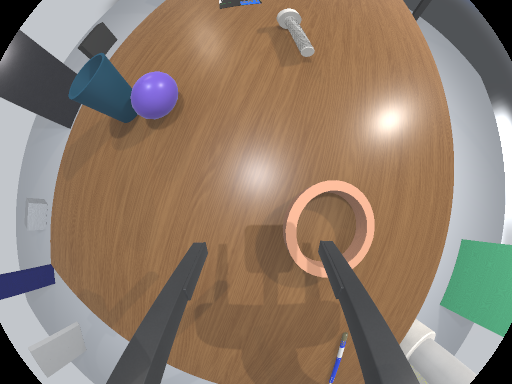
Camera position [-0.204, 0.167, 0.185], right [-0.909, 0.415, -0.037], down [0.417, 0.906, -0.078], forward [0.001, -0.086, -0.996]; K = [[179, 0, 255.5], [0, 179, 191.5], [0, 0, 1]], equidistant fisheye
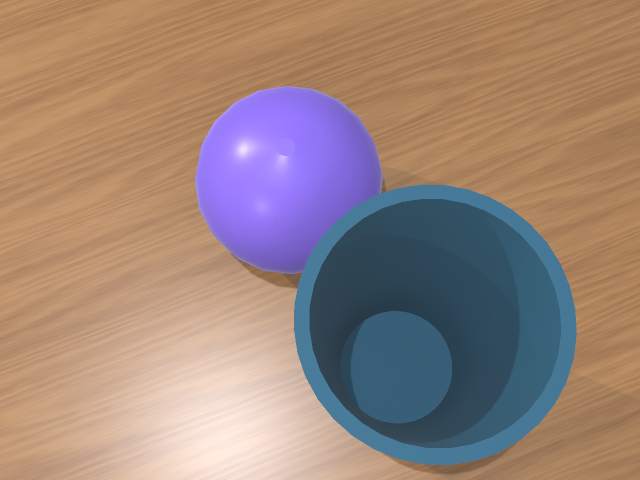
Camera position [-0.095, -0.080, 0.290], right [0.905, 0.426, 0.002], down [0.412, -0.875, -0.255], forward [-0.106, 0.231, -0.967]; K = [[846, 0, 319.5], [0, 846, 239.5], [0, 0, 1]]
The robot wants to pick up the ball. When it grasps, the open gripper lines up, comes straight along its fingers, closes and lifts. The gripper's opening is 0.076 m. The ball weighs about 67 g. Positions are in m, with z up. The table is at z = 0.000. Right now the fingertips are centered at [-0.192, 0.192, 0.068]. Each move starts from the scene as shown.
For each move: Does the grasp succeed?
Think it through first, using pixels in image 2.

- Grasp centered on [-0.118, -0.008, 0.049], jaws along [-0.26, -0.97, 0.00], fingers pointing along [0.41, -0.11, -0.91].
Open fingertips: [266, 298] and [429, 111]
Their height above the table: 0.049 m
Way in: clear.
The fingers overlap it by 0.009 m from their tips.
They meet a corner or a slope.
That's too steep for friction to hold.
Answer: No.

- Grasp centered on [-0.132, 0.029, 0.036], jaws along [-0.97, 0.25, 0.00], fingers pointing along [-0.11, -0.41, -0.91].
Open fingertips: [269, 31] and [451, 170]
Their height above the table: 0.036 m
Way in: clear.
Between the pads: nothing. They close 0.001 m short of it.
Answer: No.

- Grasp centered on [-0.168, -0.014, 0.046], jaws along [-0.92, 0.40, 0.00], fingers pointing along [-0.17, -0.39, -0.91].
Open fingertips: [118, 69] and [275, 246]
Their height above the table: 0.046 m
Way in: a finger hits the ball at [293, 228].
Answer: No.

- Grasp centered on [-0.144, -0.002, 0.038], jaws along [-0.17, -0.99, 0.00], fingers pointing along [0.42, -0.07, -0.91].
Open fingertips: [211, 260] and [351, 73]
Their height above the table: 0.038 m
Way in: clear.
The fingers overlap it by 0.022 m from their tips.
Width at the pads: 0.056 m
Once gripped, the pads press on it about 20° from head-on.
Weight: about 67 g
Center of mass: [289, 180]
The pads can hold that.
Answer: Yes.

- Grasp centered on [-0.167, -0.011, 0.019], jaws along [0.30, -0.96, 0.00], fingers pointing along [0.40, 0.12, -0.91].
Open fingertips: [192, 288] and [231, 76]
Their height above the table: 0.019 m
Way in: clear.
The fingers overlap it by 0.016 m from their tips.
They only catch its edge, so the first finger pushes it aside.
Answer: No.

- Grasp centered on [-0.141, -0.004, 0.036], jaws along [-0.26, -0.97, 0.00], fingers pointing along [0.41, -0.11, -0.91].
Open fingertips: [207, 264] and [364, 90]
Their height above the table: 0.036 m
Way in: clear.
The fingers overlap it by 0.025 m from their tips.
Width at the pads: 0.058 m
Once gripped, the pads press on it about 10° from head-on.
Weight: about 67 g
Center of mass: [289, 180]
The pads can hold that.
Answer: Yes.

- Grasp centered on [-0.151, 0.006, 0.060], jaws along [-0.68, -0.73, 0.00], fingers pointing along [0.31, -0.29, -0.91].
Open fingertips: [147, 151] and [389, 62]
Their height above the table: 0.060 m
Way in: clear.
Between the pads: nothing. They close 0.003 m short of it.
Answer: No.

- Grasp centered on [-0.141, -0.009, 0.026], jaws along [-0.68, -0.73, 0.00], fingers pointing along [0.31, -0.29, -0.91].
Open fingertips: [173, 239] and [390, 156]
Their height above the table: 0.026 m
Way in: clear.
The fingers overlap it by 0.035 m from their tips.
Width at the pads: 0.060 m
Once gripped, the pads press on it head-on.
Weight: about 67 g
Center of mass: [289, 180]
The pads can hold that.
Answer: Yes.
